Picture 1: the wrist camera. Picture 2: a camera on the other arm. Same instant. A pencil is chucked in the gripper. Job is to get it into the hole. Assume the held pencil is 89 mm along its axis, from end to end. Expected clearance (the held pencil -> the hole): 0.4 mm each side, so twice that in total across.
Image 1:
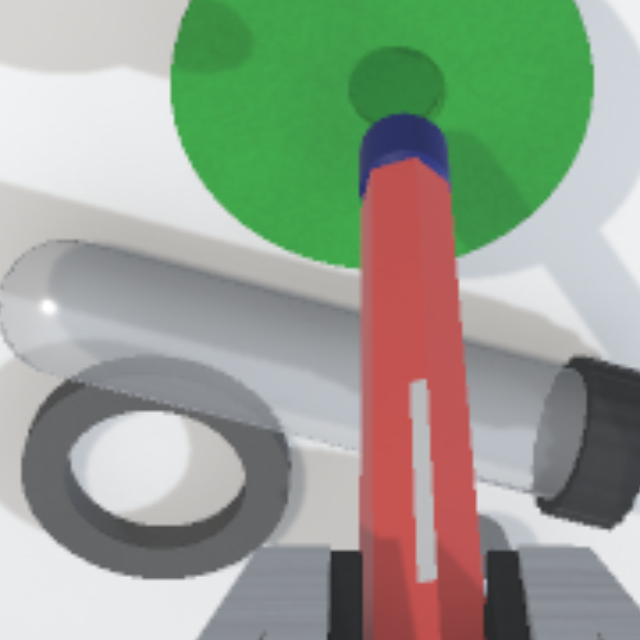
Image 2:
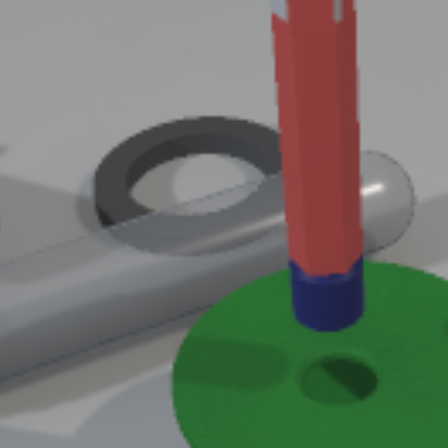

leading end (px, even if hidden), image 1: [403, 146]
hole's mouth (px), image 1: [394, 92]
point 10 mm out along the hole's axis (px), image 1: [395, 142]
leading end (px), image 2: [329, 314]
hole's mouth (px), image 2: [339, 375]
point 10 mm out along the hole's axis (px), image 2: [336, 312]
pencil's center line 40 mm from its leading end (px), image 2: [313, 8]
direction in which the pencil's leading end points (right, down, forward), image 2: [0.01, 0.70, 0.72]
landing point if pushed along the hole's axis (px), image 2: [332, 376]
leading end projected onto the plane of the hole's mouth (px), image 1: [401, 96]

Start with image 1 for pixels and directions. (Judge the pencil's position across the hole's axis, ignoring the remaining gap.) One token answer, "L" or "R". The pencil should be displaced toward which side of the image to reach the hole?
L

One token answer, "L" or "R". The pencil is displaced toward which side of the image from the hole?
R
